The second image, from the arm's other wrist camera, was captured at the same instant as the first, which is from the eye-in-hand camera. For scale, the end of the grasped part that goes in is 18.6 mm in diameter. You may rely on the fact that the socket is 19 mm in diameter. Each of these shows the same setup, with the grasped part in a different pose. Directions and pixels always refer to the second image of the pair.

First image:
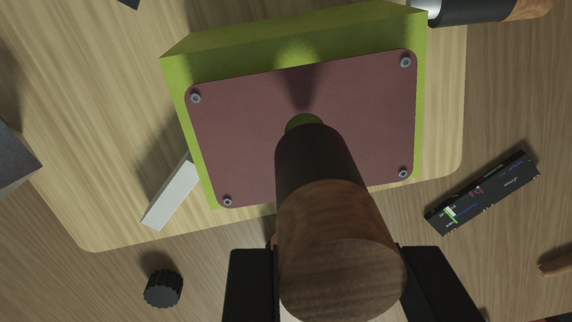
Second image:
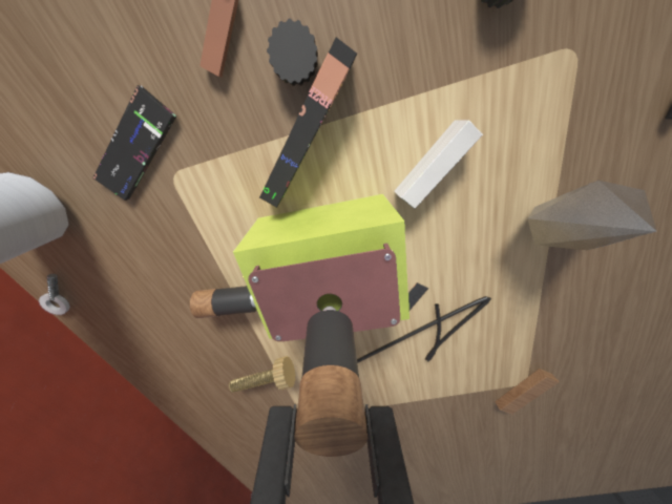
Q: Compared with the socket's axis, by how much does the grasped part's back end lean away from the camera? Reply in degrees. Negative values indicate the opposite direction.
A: 0
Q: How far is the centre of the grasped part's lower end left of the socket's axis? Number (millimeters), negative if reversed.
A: 0.0
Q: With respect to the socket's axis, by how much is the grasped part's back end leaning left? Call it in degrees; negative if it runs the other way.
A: 0

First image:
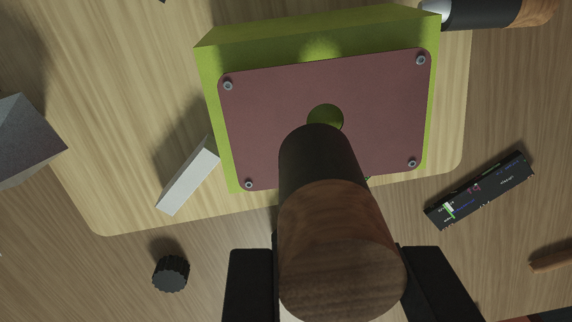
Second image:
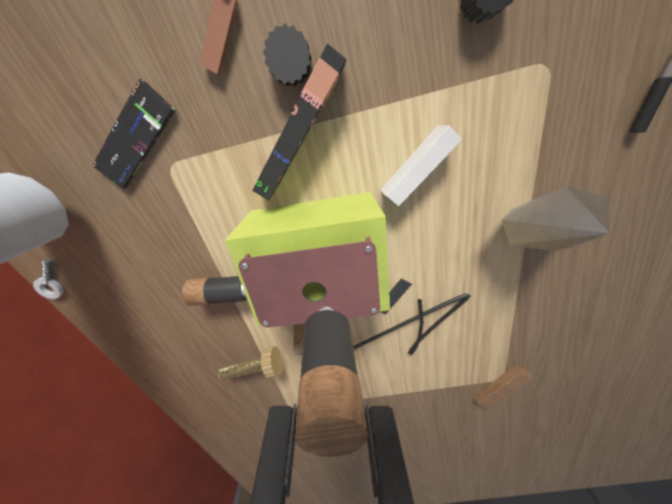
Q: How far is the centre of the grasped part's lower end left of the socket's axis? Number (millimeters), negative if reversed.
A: -9.6
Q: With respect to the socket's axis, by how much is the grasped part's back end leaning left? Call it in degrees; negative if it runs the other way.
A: -2

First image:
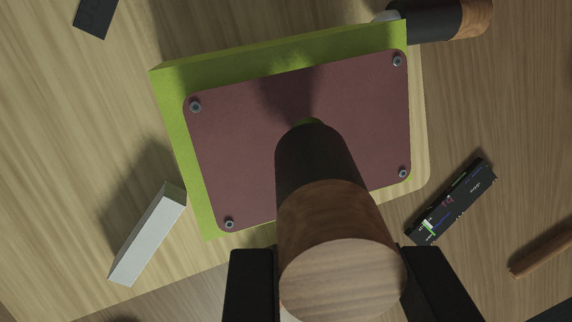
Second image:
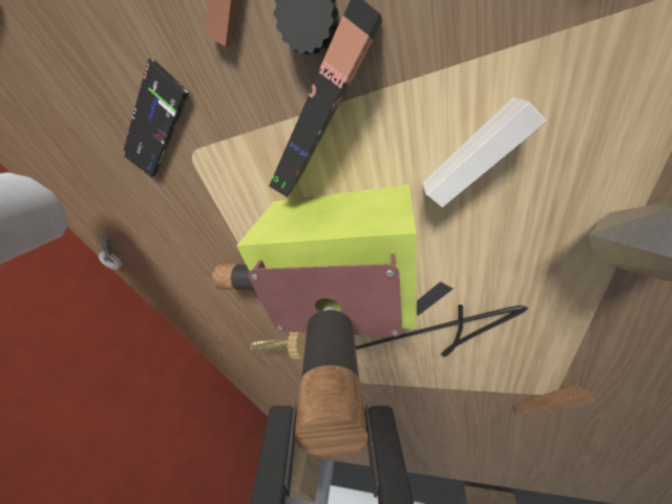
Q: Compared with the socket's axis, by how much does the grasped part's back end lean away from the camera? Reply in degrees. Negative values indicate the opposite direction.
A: -12
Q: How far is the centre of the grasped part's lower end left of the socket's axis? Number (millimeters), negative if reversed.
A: -1.8
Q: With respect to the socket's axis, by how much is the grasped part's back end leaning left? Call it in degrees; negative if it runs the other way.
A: -9

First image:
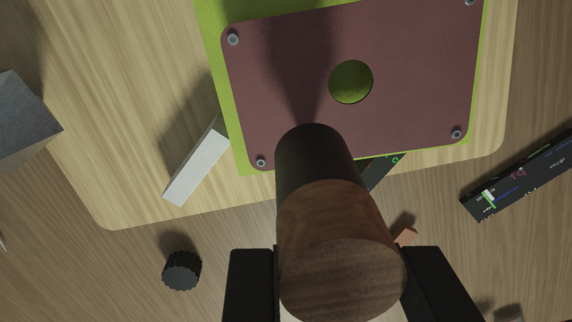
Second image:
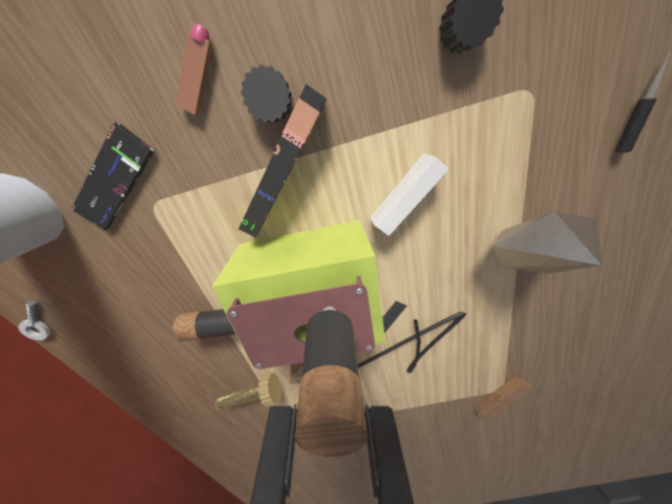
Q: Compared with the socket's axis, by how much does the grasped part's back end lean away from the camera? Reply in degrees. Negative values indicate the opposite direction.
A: 0
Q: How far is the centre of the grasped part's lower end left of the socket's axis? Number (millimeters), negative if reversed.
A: -16.7
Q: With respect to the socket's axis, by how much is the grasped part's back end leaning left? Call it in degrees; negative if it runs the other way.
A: 2
